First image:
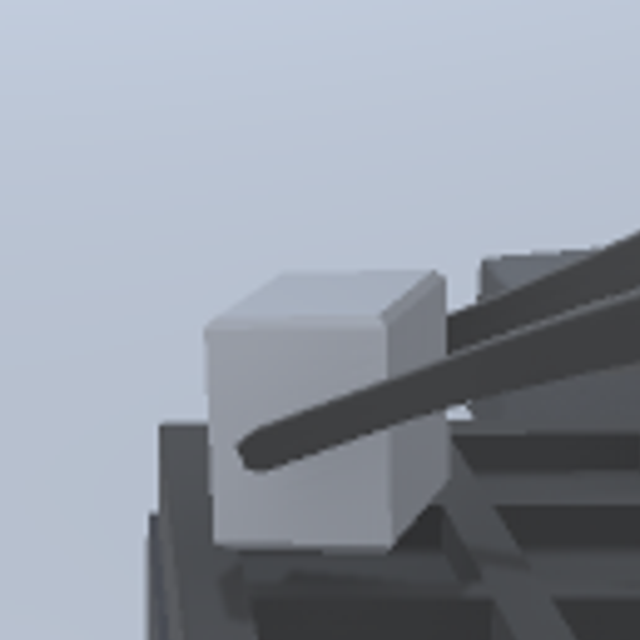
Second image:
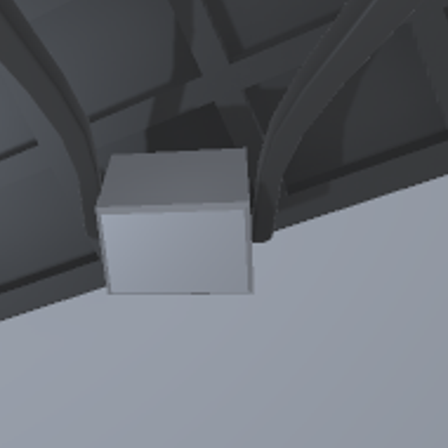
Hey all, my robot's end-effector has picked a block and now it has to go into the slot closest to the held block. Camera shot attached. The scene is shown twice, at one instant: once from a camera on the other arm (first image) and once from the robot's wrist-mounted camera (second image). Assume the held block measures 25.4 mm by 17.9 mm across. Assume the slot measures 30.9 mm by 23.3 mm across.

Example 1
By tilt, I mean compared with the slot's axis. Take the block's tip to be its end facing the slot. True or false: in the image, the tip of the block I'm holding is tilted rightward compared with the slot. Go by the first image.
True
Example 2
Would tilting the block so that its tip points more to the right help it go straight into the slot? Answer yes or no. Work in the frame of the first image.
no
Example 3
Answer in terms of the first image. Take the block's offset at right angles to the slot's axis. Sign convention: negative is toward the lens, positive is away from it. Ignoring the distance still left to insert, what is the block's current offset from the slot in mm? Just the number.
-3.1
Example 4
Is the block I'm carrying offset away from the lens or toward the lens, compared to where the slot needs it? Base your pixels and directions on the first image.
It's offset toward the lens.
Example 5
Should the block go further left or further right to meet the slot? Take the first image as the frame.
right
